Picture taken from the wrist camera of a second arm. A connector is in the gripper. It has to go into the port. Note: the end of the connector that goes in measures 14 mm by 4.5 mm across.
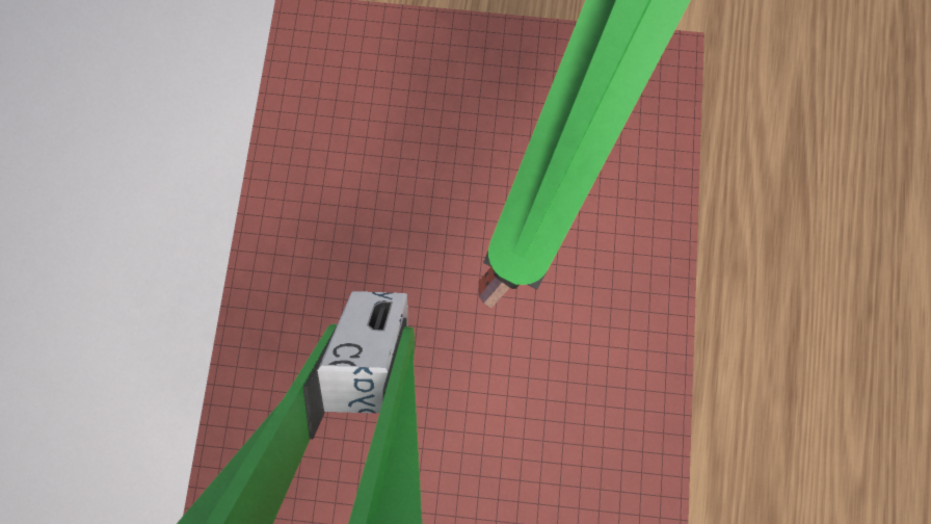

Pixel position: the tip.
[484, 293]
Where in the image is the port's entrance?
[379, 315]
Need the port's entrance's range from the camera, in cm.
14.3 cm
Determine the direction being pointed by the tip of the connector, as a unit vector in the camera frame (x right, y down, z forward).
[-0.59, 0.73, 0.35]
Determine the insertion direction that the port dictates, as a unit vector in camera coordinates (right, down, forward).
[-0.03, 0.87, 0.48]
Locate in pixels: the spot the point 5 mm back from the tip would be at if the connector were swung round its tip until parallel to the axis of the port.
[485, 278]
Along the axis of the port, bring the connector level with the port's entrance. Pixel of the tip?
[482, 316]
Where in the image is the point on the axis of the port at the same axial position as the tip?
[377, 291]
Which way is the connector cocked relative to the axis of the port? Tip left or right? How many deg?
left, 35 deg
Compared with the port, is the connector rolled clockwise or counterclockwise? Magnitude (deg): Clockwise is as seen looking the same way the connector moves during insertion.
clockwise, 2 deg
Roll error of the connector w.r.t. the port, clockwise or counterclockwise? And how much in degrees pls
clockwise, 2 deg
